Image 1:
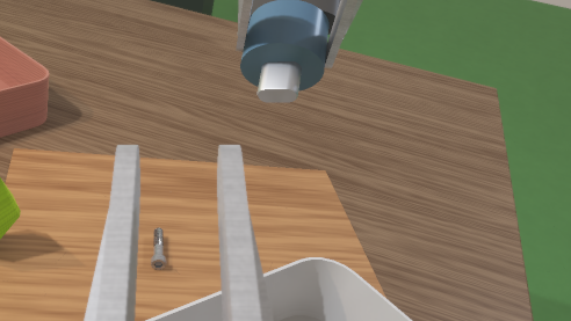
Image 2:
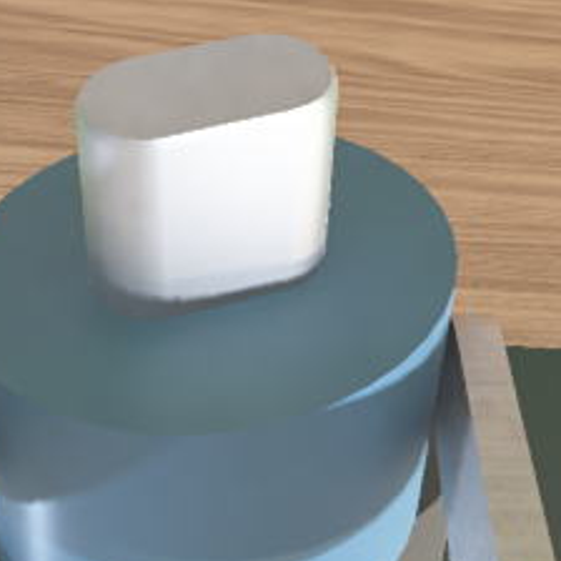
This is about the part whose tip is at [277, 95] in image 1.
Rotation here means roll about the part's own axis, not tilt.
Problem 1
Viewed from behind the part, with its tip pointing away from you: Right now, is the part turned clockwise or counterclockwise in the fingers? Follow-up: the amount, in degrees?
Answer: clockwise, 18.2°
